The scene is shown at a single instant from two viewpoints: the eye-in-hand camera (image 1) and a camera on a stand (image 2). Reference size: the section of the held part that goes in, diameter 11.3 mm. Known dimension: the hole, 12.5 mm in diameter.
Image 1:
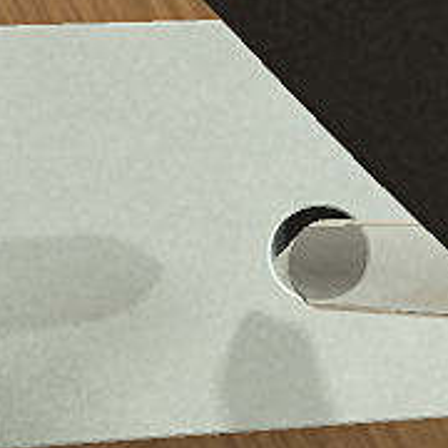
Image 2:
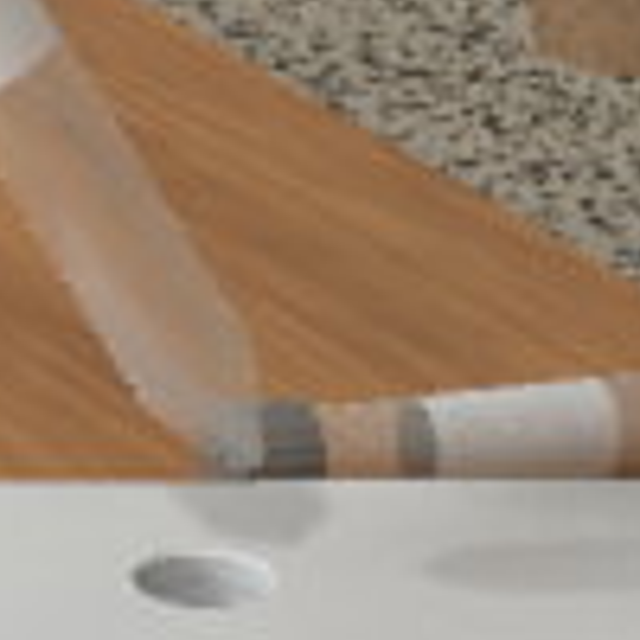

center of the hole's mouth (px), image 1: (319, 253)
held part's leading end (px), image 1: (286, 263)
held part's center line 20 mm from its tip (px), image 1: (373, 266)
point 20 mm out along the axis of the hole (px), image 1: (314, 263)
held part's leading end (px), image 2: (251, 459)
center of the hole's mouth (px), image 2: (204, 578)
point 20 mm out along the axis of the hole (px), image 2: (215, 371)
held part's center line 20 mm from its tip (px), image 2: (141, 284)
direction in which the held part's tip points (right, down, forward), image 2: [0.48, 0.82, 0.29]
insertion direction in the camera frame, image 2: [-0.06, 0.97, 0.24]
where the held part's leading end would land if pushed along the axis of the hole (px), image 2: (244, 576)
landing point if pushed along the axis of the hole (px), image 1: (290, 257)
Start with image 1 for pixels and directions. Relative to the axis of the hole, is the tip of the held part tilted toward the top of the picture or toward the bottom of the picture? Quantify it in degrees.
1° down
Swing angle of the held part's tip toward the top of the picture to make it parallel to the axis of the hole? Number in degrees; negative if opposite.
1
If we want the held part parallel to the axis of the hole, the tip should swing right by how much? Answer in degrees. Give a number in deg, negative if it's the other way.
33
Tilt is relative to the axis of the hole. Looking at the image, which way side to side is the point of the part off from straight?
Left
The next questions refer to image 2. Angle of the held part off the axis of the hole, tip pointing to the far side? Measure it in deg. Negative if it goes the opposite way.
6
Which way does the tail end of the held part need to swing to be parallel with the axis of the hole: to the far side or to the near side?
far side
